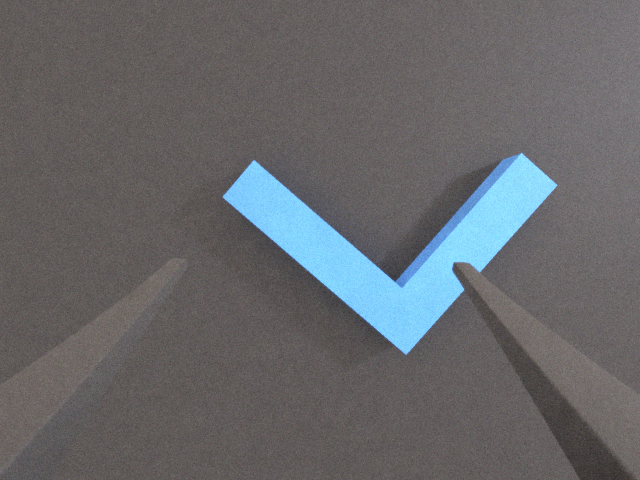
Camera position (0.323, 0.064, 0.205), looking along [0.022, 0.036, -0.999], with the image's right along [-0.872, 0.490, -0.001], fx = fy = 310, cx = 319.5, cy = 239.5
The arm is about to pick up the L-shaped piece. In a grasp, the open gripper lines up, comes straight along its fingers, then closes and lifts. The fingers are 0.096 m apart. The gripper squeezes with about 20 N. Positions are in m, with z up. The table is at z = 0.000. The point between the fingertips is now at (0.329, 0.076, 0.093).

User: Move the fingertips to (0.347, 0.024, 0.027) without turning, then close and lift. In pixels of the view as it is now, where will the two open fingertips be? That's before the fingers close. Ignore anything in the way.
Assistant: (164, 185) and (333, 187)

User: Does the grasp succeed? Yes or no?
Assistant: No
